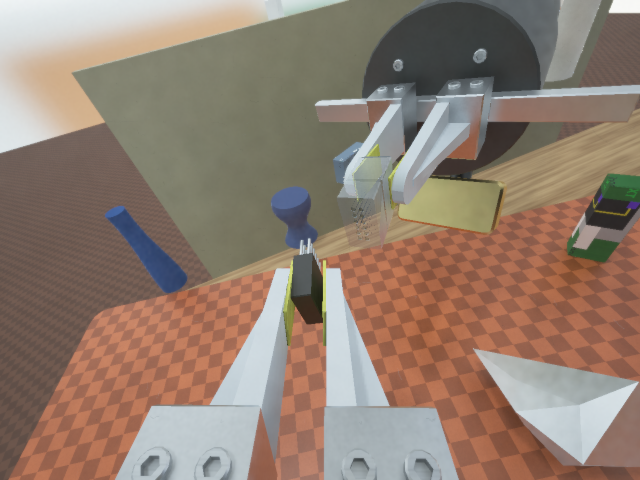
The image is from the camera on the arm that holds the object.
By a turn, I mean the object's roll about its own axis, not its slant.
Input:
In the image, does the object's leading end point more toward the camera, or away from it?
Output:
away
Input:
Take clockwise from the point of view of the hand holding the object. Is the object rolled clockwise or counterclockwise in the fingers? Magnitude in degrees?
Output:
counterclockwise, 14 degrees
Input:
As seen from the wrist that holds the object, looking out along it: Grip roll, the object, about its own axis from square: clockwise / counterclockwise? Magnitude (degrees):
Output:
counterclockwise, 14 degrees
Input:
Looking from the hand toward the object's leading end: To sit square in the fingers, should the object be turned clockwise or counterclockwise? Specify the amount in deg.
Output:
clockwise, 14 degrees
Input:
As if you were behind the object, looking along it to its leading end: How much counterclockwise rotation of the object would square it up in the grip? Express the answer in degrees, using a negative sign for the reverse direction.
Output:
-14
